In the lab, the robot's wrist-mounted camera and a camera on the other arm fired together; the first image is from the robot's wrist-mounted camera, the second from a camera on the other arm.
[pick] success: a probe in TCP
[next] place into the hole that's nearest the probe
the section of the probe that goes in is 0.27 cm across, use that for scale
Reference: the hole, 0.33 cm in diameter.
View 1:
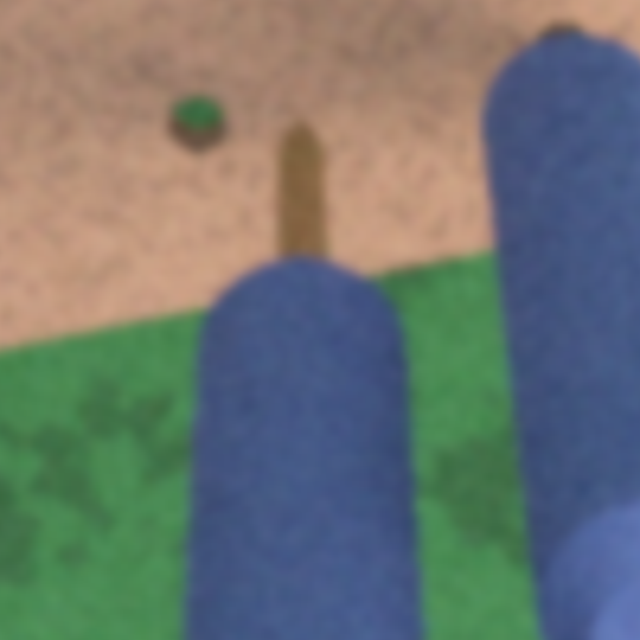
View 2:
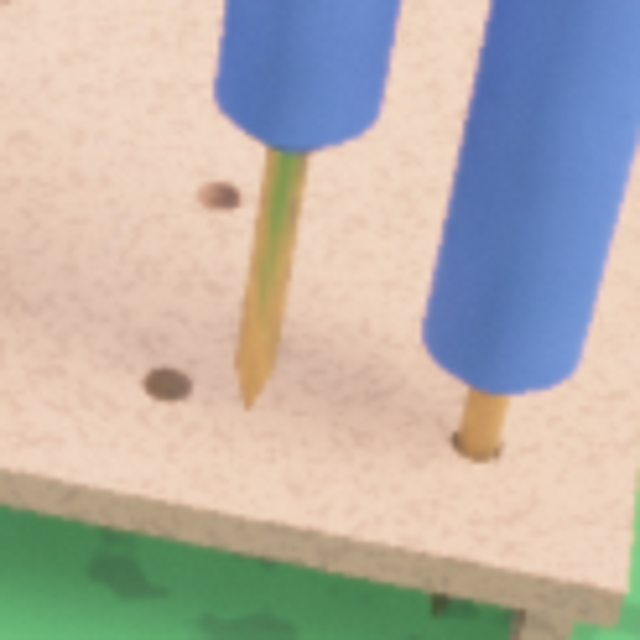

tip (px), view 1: (300, 121)
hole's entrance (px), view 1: (198, 125)
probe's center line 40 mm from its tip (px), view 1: (302, 524)
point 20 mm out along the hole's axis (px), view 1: (187, 304)
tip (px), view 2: (247, 408)
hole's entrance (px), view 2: (167, 385)
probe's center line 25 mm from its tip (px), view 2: (297, 98)
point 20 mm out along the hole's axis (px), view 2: (198, 142)
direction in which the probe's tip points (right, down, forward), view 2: [0.00, 0.72, 0.70]
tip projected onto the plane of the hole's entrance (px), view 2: (247, 410)
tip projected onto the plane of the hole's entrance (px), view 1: (300, 120)
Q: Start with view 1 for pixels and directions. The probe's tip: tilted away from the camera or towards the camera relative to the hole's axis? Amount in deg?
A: 0°
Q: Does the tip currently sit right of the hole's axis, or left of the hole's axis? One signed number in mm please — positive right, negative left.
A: 5.5
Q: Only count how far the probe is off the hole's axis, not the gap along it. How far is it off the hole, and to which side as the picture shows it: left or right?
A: 5.5 mm to the right
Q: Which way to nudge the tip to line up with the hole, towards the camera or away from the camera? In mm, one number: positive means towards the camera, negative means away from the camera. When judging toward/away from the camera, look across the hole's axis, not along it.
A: -0.5
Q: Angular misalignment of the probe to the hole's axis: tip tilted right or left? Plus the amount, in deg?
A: 0°
